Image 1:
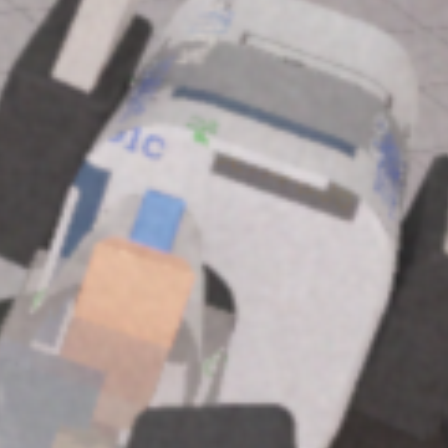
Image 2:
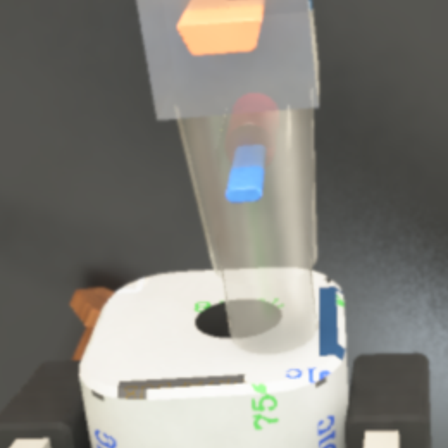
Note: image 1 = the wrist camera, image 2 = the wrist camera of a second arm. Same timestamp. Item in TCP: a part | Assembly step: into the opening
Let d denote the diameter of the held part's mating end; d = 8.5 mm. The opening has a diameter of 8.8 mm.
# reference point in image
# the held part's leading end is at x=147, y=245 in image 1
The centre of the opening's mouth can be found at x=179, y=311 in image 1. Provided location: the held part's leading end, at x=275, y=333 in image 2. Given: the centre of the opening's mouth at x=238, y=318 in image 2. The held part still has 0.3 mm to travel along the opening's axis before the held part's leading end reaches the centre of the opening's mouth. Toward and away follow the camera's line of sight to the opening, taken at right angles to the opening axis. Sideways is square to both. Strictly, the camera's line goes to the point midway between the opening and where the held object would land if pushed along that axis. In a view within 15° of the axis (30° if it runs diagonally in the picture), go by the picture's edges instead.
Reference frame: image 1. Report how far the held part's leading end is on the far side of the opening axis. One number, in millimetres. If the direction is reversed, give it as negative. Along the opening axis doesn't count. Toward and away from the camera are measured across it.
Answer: -4

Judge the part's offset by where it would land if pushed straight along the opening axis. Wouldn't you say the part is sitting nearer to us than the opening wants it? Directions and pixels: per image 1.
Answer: Yes

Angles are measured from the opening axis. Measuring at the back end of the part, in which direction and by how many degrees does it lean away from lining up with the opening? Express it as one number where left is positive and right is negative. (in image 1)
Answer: -2°

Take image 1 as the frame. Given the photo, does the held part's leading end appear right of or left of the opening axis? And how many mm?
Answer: Left, 4 mm

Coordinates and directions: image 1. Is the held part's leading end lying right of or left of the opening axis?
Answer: Left

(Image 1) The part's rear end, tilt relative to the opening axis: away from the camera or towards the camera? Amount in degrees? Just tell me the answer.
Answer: Towards, 1°

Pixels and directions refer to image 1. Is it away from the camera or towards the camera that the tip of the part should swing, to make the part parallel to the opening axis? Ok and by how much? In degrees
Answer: Towards, 1°
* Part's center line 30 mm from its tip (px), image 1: x=96, y=402
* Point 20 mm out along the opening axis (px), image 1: x=137, y=416
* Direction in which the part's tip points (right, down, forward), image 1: [-0.01, -0.32, 0.95]
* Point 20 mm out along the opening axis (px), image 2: x=219, y=127
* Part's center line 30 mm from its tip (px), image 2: x=233, y=25
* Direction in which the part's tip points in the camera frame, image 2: [0.05, 0.89, 0.44]
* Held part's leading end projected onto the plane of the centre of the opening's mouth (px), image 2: x=275, y=336
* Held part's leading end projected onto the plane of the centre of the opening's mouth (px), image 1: x=148, y=244
